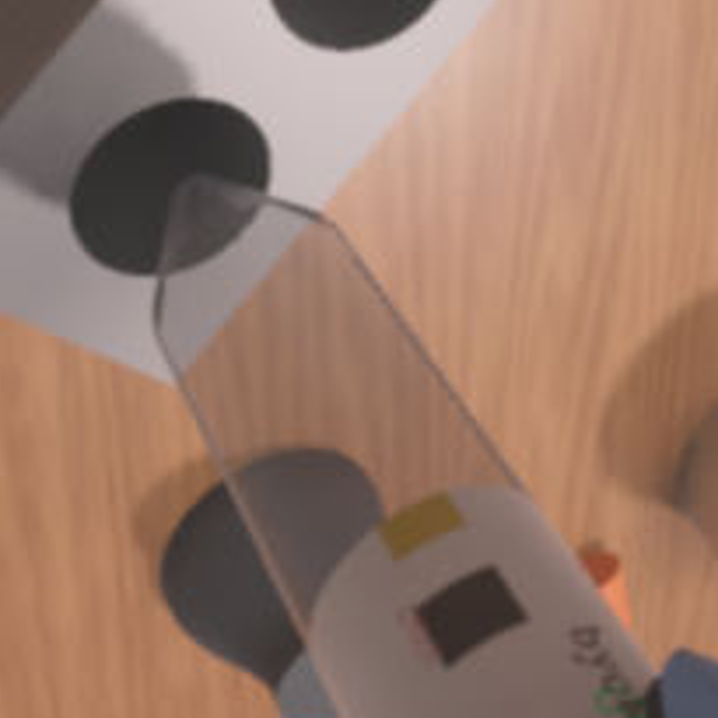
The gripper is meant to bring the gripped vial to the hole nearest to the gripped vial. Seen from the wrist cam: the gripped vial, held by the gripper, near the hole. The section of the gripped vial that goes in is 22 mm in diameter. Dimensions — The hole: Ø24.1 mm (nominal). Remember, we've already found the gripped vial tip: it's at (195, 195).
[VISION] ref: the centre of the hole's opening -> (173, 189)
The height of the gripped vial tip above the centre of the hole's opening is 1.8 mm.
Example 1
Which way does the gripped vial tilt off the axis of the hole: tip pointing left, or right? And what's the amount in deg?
Right, 1 deg

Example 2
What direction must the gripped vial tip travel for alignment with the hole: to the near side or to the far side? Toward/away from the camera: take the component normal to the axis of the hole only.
Near side

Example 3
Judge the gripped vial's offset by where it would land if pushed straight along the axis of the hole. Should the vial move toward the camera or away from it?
toward

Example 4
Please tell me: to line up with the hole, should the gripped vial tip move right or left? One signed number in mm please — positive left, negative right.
2

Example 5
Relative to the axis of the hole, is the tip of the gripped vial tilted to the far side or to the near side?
Far side

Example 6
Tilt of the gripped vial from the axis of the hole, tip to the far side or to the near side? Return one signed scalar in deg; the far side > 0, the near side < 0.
2
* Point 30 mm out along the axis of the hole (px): (271, 349)
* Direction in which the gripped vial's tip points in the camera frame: [-0.45, -0.42, 0.78]
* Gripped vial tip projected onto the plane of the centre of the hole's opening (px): (190, 186)
